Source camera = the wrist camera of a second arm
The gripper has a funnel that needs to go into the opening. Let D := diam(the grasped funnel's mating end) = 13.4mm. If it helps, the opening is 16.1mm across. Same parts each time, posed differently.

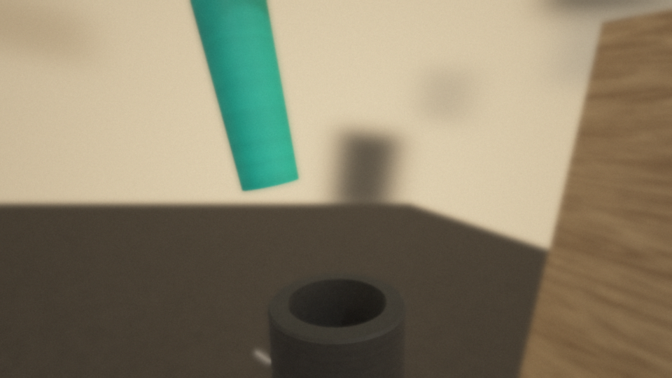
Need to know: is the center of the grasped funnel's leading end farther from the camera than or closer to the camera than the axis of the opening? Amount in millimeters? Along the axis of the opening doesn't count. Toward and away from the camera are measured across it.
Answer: farther, 10.8 mm
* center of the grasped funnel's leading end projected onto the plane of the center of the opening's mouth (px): (276,277)
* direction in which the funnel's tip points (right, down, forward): [0.19, 0.97, 0.13]

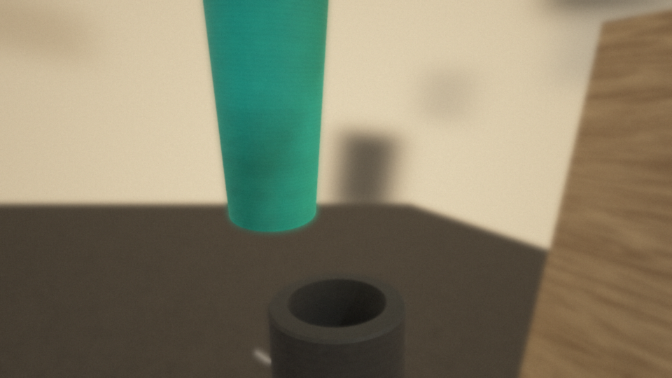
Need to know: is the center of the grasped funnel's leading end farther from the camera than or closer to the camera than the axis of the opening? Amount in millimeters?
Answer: closer, 9.3 mm
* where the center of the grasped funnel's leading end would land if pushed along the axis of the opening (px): (280,337)
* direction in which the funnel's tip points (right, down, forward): [-0.05, 0.93, 0.37]

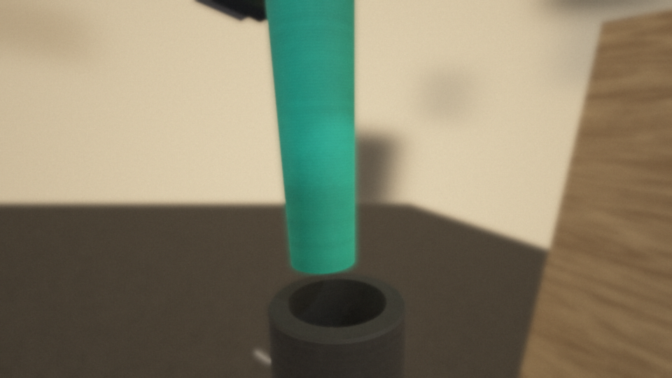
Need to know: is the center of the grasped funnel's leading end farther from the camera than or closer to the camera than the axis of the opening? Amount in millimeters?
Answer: farther, 2.0 mm
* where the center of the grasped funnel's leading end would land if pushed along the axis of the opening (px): (324,294)
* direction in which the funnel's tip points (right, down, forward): [0.04, 0.99, 0.14]

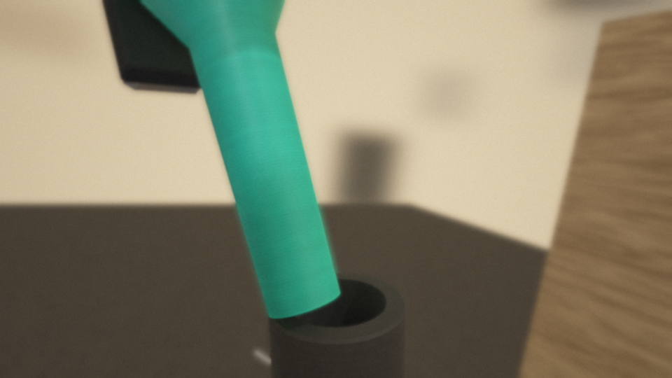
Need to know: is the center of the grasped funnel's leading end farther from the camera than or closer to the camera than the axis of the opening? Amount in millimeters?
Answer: closer, 5.3 mm
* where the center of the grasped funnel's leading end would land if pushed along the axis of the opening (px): (305,318)
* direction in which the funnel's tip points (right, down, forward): [0.28, 0.96, -0.08]

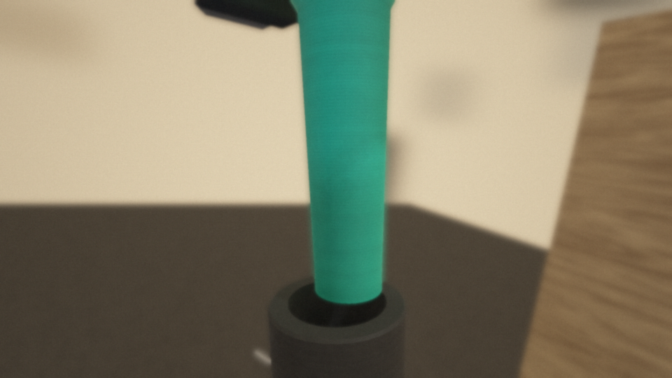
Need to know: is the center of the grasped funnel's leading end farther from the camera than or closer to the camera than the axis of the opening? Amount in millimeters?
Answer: closer, 0.3 mm
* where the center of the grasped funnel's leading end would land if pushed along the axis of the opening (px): (348,300)
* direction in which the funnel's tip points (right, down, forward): [0.02, 0.99, 0.14]
